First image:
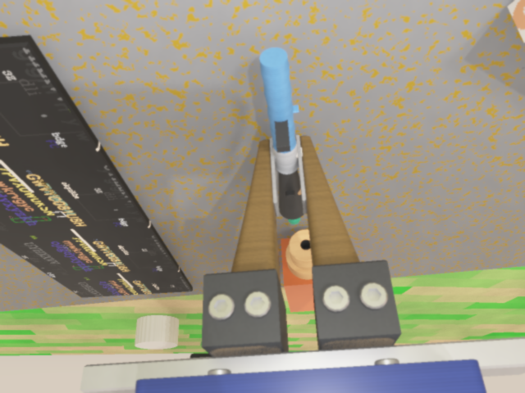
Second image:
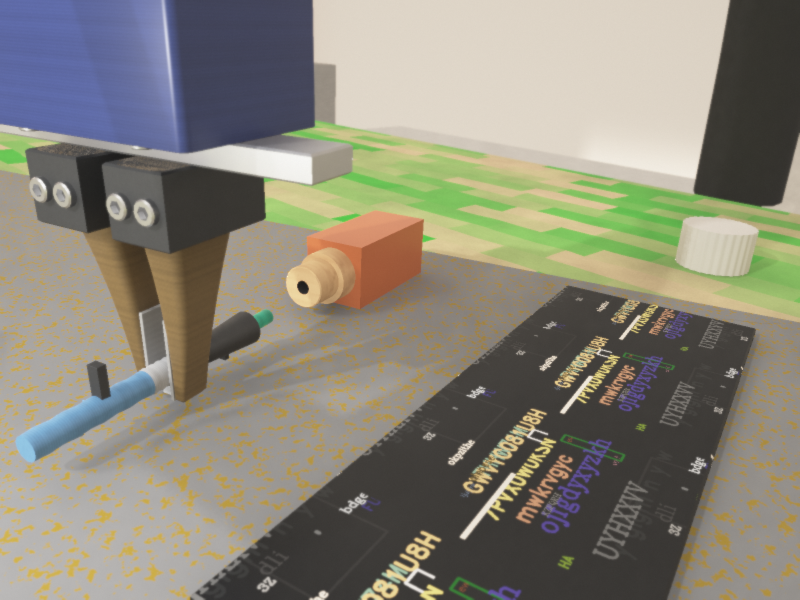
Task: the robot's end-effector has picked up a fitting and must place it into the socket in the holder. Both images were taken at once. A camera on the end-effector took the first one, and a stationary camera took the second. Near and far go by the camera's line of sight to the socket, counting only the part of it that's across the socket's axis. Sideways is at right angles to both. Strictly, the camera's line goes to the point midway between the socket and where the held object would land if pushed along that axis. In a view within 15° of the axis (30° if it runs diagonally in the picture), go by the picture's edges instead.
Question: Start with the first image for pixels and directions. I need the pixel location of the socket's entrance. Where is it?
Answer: (306, 244)

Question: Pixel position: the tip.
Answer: (294, 219)

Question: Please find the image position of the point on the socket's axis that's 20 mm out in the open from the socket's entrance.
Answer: (304, 225)

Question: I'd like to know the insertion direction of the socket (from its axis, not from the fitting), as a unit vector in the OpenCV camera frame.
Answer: [0.12, 0.47, 0.87]

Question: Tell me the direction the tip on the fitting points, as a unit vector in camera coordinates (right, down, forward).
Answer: [0.12, 0.50, 0.86]

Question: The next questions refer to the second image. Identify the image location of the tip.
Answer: (267, 315)

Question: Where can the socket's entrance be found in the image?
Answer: (302, 287)

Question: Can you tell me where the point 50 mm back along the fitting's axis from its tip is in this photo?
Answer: (140, 386)

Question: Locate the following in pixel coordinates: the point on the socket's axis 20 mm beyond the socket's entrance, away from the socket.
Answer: (265, 305)

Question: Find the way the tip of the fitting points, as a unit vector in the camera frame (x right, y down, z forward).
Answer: [0.47, -0.33, 0.82]

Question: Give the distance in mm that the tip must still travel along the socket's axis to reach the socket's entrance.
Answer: 23.4 mm

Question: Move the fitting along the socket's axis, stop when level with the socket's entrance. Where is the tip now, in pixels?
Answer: (312, 293)

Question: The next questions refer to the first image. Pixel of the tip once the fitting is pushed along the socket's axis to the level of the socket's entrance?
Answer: (297, 242)

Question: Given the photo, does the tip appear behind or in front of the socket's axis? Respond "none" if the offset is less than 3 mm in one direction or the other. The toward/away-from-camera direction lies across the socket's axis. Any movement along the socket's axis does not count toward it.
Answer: none

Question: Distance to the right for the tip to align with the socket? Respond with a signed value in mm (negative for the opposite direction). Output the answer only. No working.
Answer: 3.7

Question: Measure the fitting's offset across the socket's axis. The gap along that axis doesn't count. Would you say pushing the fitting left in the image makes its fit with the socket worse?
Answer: Yes

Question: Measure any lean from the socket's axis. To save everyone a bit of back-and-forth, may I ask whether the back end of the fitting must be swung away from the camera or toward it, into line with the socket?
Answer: Toward

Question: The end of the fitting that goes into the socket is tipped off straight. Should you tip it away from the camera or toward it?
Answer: away

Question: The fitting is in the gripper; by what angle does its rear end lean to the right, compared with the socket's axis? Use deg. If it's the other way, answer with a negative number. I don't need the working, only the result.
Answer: 0

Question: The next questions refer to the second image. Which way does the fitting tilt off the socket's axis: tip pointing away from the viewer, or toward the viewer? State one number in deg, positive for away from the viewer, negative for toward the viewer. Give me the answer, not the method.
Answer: -1

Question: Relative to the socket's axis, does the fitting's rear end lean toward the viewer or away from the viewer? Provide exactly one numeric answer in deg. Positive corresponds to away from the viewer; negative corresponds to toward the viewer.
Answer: 1

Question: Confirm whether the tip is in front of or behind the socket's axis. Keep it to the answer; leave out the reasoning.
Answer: In front
